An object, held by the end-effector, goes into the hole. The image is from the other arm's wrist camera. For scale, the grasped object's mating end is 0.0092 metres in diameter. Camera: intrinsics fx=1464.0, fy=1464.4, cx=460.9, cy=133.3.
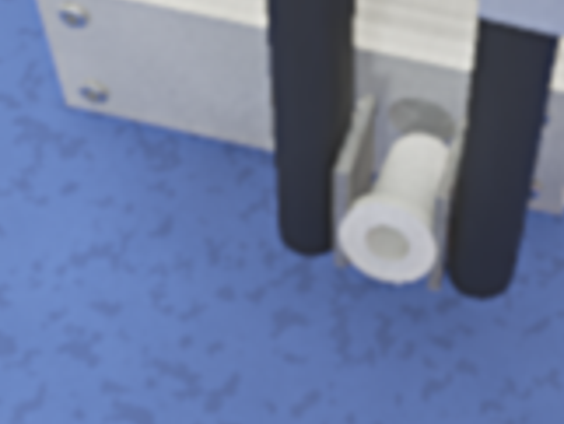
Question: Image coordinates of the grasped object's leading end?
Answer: (423, 163)

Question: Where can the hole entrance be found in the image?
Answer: (421, 120)

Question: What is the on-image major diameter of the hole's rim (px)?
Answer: 70

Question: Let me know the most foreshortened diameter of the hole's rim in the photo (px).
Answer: 41

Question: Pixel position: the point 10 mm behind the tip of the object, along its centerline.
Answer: (402, 208)

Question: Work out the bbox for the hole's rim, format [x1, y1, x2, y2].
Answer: [388, 97, 455, 142]

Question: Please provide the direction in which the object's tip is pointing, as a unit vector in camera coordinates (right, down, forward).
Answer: [0.24, -0.57, 0.78]

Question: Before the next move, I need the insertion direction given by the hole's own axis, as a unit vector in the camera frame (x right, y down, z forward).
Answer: [0.24, -0.77, 0.59]

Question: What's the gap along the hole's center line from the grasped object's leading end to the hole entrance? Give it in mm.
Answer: 6.4 mm

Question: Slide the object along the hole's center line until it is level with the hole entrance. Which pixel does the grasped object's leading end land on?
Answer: (435, 126)

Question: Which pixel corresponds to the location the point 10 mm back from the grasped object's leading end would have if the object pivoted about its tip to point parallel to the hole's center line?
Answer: (403, 222)

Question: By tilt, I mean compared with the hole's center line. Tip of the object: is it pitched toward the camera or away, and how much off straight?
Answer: Away, 15°

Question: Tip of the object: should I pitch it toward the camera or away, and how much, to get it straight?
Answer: Toward, 15°

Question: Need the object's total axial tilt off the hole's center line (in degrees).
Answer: 16

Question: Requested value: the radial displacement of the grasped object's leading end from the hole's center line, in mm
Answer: 2.0
